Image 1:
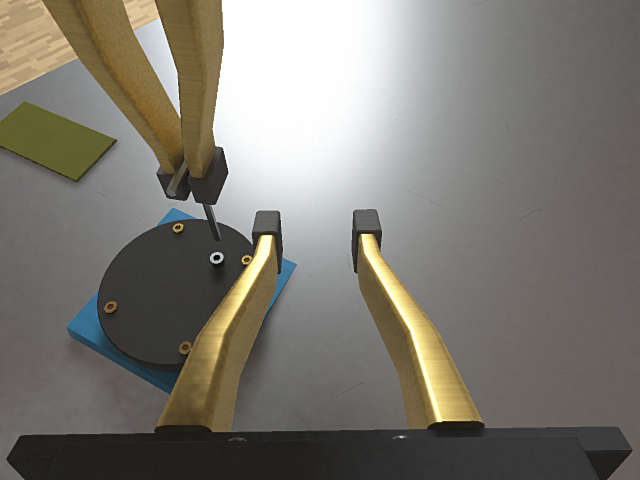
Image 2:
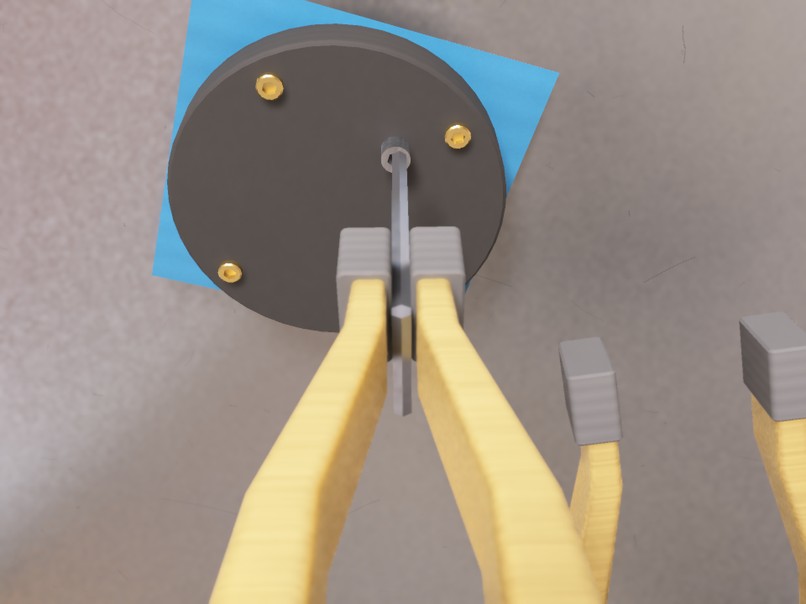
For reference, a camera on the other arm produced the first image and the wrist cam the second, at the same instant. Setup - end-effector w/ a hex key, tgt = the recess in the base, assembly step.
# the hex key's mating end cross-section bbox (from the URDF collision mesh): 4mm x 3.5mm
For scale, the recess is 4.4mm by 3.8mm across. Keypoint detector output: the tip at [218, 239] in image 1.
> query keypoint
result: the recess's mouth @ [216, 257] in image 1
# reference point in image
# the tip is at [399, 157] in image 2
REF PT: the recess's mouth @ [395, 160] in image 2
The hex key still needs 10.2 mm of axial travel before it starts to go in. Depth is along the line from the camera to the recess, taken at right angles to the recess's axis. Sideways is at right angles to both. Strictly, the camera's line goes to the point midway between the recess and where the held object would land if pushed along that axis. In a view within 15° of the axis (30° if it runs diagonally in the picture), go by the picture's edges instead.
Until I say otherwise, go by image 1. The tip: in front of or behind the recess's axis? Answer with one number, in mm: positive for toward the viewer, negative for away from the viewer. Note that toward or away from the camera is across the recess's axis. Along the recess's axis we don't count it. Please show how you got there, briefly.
Image 1: tip at [218, 239], recess at [216, 257]
Image 2: tip at [399, 157], recess at [395, 160]
Let g be the gap along the axis, d the offset away from image 1's camera, and s the offset to the right in image 1
s ≈ 4.0 mm
In image 1 it looks 9.4 mm out along the axis: 0.54 g + 0.84 d - 0.01 s = 9.4
In image 2 it looks -0.5 mm out along the axis: 0.48 g - 0.74 d - 0.47 s = -0.5
Solving: g = 10.1 mm, d = 4.7 mm
Final answer: -4.7
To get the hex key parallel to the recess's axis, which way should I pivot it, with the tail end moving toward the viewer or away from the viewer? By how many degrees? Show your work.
If it were straight, the hex key would be seen about 35° from end-on
It's seen about 36° from end-on
Its tail end leans 36 - 35 = 1° away from the viewer, so its tip points toward the viewer
Final answer: Toward, 1°
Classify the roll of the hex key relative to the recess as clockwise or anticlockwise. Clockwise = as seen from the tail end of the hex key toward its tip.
Anticlockwise
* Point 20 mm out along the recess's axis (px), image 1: [209, 238]
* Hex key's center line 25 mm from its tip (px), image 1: [208, 210]
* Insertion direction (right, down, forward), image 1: [-0.02, 0.54, 0.84]
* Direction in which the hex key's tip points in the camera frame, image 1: [-0.02, 0.55, 0.83]
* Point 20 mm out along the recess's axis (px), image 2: [396, 201]
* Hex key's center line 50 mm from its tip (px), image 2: [400, 278]
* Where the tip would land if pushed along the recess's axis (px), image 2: [398, 138]
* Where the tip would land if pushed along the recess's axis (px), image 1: [221, 248]
